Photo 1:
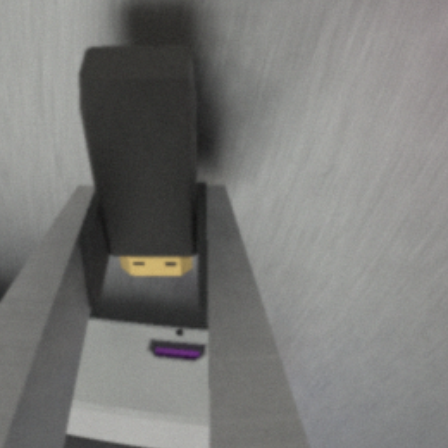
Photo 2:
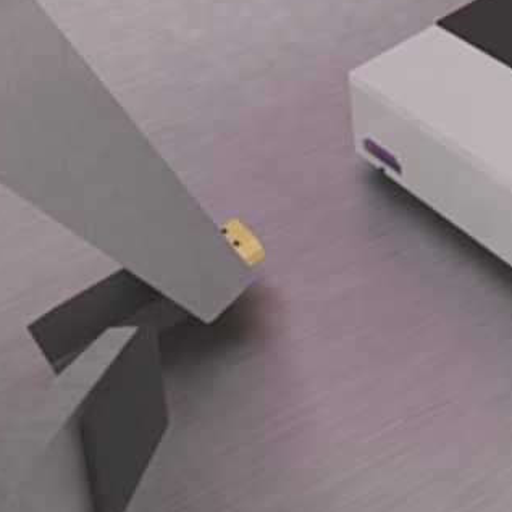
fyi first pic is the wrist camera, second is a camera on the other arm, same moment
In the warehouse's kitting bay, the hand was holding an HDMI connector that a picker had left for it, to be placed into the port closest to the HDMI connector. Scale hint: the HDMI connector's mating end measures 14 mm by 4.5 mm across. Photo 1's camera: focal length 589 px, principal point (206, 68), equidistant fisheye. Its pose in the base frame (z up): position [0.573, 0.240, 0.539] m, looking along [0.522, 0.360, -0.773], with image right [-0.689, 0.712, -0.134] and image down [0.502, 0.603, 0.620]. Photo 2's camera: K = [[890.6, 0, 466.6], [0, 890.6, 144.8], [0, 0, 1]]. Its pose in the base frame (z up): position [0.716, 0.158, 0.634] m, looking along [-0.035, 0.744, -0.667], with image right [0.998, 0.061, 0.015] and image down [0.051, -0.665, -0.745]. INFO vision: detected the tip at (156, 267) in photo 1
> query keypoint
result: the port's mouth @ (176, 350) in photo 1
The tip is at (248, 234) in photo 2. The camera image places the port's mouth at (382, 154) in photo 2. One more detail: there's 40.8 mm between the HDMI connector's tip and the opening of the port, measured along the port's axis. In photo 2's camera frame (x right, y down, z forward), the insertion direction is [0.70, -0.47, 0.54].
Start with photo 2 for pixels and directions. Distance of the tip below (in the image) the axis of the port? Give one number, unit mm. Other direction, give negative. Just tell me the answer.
-1.0
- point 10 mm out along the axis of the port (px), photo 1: (171, 333)
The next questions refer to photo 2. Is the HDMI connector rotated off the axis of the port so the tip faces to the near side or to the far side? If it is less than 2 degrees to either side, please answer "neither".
near side
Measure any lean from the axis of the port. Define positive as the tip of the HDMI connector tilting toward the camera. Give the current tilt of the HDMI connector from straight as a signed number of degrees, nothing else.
5.3
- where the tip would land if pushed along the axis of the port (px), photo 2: (378, 152)
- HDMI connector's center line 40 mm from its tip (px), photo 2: (88, 331)
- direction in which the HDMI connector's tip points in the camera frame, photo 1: [0.01, 0.82, 0.58]
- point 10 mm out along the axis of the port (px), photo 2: (352, 173)
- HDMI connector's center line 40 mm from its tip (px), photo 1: (140, 113)
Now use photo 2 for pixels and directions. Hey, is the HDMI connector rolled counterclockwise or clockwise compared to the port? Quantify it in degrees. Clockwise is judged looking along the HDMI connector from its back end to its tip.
counterclockwise, 8.4 degrees
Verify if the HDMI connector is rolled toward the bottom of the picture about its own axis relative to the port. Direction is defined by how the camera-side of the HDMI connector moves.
no
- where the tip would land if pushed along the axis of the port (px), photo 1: (181, 350)
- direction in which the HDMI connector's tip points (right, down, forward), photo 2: [0.75, -0.47, 0.46]
